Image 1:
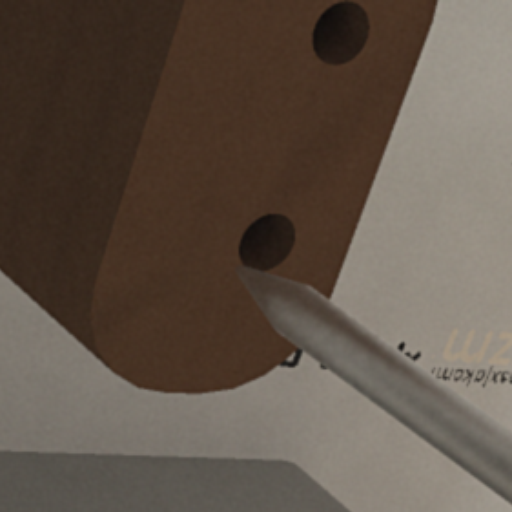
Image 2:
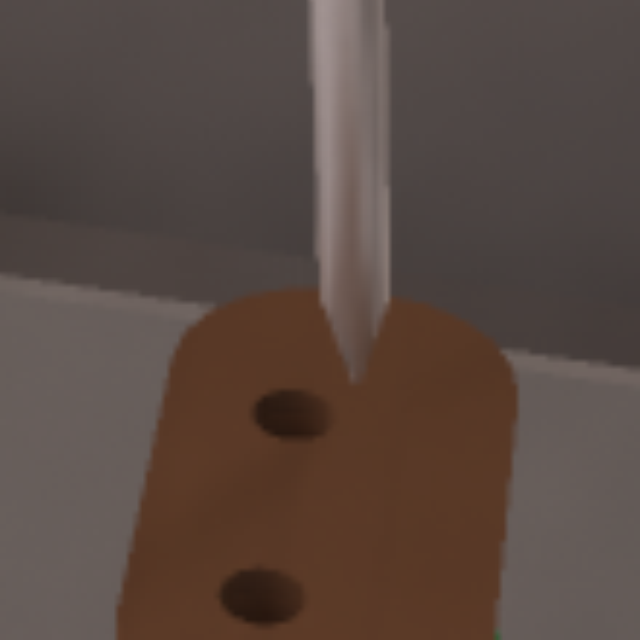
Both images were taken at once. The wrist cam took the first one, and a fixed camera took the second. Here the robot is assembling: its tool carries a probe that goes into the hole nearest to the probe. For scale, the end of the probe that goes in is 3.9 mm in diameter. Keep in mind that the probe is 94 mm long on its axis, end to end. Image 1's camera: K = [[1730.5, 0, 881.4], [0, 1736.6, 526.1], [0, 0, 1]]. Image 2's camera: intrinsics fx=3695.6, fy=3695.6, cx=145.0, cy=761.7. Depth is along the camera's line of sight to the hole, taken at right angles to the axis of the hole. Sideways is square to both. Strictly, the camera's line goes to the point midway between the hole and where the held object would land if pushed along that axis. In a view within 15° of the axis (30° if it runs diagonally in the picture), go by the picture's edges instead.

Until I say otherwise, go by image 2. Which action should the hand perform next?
Swing the probe's rear end 6° right, pivoting on its tip. Move the probe 3.3 mm left and 1.2 mm to the near side. Then push it straight in.
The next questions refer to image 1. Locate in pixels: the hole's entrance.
[267, 242]
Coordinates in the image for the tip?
[238, 268]
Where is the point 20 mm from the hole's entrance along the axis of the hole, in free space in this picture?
[444, 382]
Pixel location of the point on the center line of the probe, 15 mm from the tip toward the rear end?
[387, 376]
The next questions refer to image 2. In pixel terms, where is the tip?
[357, 380]
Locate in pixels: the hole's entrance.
[293, 414]
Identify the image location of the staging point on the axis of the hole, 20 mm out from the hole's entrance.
[320, 107]
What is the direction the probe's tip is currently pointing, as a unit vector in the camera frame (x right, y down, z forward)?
[0.06, 0.75, 0.66]
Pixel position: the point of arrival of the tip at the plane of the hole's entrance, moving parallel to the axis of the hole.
[354, 407]
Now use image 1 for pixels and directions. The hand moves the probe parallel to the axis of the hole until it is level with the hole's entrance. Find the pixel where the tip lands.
[223, 256]
